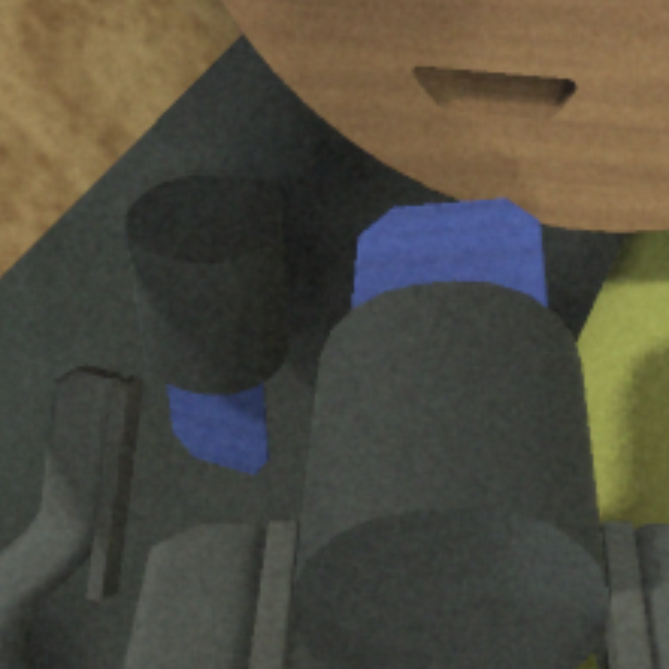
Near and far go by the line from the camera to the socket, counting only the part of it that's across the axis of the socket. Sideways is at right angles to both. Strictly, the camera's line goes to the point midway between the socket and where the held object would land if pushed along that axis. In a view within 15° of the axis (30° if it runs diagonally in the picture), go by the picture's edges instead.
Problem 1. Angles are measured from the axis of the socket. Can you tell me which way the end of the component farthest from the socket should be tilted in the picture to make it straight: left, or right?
Left
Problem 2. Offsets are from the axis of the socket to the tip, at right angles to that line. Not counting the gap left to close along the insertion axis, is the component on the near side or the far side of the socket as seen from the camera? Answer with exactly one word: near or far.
far
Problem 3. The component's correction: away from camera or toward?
Toward the camera.
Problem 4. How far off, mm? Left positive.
-2.6 mm
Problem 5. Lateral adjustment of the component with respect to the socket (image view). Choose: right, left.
Left
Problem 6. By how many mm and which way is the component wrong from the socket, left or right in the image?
2.6 mm right
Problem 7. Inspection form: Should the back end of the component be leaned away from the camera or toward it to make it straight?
The back end should be leaned 10° away from the camera.
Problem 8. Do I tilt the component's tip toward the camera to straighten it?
Yes.
